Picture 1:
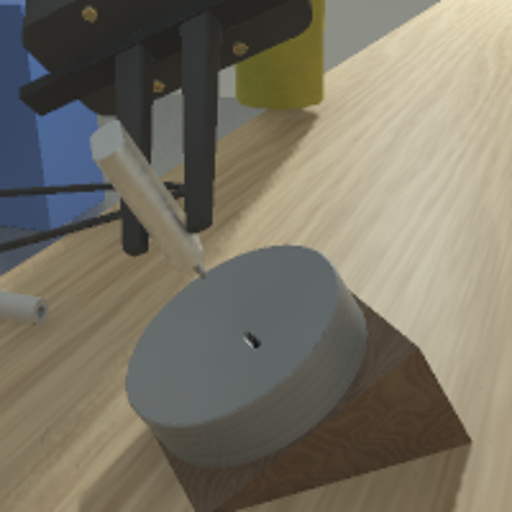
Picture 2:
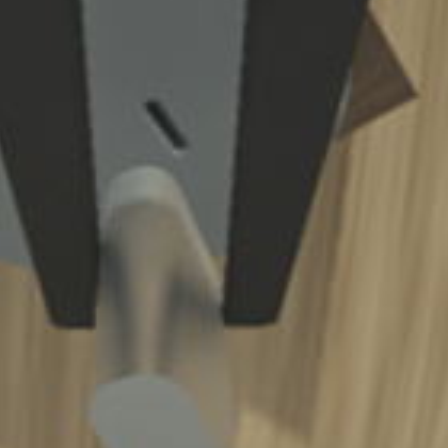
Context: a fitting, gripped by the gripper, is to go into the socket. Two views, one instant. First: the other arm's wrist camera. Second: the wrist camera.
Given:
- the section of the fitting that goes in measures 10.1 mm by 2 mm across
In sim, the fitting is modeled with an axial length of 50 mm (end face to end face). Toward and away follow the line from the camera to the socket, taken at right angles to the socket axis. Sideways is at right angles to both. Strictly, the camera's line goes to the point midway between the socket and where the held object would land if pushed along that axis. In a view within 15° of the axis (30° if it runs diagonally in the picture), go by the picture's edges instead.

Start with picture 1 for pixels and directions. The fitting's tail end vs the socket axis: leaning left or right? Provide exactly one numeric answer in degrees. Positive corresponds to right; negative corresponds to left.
0
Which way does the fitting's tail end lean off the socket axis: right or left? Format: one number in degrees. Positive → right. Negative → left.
0
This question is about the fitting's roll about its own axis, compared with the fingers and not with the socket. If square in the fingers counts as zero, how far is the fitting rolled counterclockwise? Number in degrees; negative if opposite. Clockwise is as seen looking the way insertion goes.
22
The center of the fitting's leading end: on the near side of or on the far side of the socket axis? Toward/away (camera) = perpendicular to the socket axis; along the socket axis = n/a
Far side
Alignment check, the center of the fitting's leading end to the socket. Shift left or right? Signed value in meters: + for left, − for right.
-0.0001
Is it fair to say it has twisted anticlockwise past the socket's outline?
No
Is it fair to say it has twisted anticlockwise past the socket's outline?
No
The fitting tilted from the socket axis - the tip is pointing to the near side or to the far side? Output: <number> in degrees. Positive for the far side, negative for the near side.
0
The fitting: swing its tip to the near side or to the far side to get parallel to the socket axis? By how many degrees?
0 degrees
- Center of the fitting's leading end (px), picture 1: (203, 273)
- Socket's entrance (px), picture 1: (251, 339)
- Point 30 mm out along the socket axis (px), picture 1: (202, 271)
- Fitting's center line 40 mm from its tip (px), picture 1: (127, 168)
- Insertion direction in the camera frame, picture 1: [0.45, 0.69, 0.57]
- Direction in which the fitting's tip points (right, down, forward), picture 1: [0.45, 0.69, 0.57]
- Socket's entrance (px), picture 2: (165, 127)
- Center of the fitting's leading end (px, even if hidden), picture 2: (162, 205)
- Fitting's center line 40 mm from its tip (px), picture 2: (167, 395)
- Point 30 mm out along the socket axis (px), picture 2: (169, 218)
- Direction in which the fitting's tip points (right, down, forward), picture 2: [-0.02, -0.64, 0.77]
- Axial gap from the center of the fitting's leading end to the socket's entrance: 0.0287 m
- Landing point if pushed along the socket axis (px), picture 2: (160, 120)
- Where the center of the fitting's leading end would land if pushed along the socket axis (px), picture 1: (249, 337)
